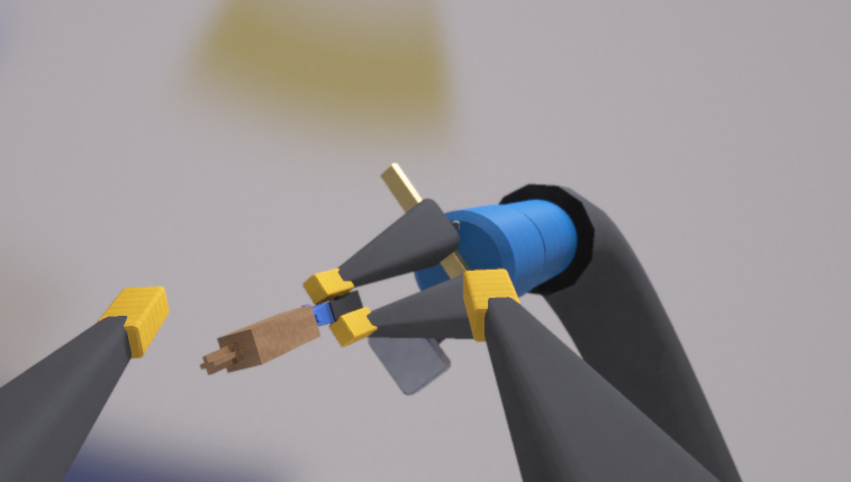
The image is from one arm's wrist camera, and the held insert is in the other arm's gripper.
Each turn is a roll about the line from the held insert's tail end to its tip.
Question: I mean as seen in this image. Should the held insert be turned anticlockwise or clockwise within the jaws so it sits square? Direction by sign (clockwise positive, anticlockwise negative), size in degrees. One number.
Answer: -19.9
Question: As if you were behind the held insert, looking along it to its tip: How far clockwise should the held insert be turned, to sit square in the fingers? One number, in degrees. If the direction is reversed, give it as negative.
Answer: 19.9
